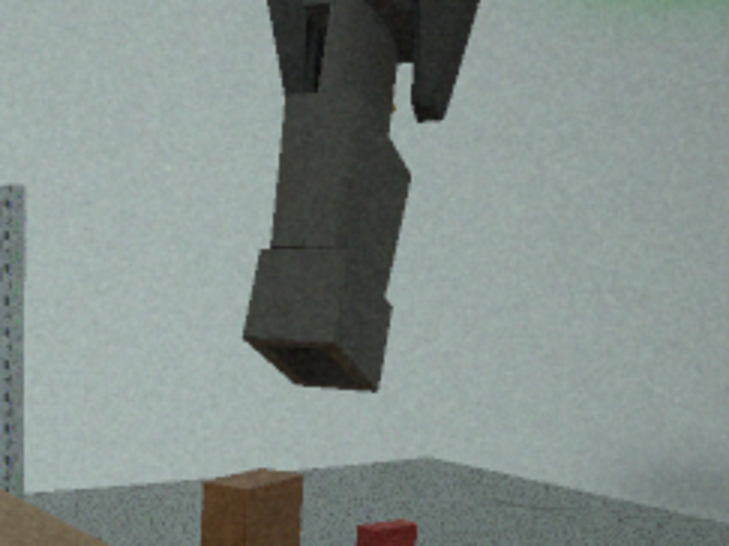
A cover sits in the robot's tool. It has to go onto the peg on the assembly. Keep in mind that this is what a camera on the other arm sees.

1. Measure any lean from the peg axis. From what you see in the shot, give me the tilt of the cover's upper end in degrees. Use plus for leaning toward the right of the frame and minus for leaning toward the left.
10°
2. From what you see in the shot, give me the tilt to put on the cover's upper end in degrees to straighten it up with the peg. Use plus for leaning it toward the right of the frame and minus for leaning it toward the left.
-10°
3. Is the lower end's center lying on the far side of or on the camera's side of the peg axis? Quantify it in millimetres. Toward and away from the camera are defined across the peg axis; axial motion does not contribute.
Unclear from this view: somewhere between 2.0 mm to the far side and 14.0 mm to the far side. I'd look again from closer, or from another side.
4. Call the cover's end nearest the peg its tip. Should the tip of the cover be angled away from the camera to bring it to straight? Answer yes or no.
yes
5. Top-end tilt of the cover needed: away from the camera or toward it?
The top end needs tilting 21° toward the camera.
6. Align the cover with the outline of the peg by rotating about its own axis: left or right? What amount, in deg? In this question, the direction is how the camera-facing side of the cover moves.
8° left
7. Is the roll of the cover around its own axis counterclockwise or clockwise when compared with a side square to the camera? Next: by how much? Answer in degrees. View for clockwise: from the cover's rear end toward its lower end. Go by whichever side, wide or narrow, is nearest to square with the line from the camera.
24° clockwise
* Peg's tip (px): (254, 478)
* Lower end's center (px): (312, 366)
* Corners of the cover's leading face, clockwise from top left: (239, 337), (333, 343), (380, 393), (294, 385)
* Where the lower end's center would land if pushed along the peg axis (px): (308, 474)
